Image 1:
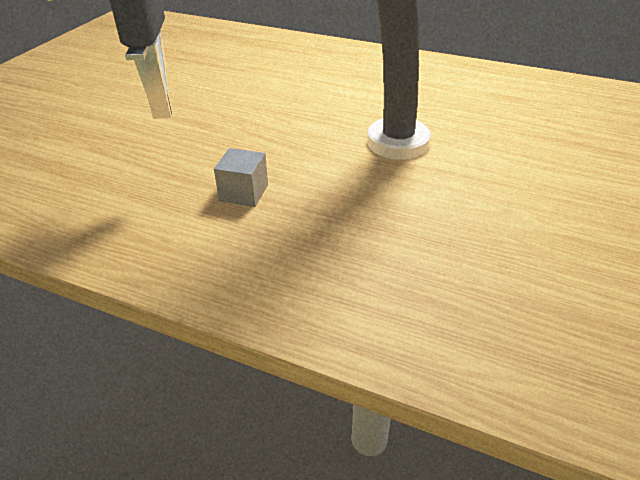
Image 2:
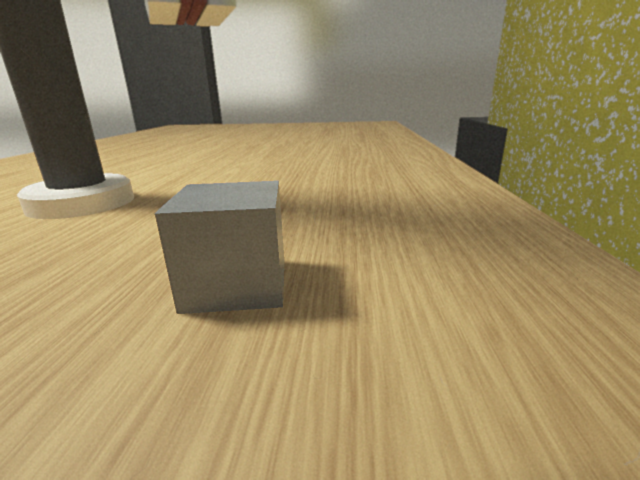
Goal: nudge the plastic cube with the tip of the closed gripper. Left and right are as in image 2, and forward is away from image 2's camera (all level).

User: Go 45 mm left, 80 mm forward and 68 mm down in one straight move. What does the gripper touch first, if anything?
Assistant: The plastic cube
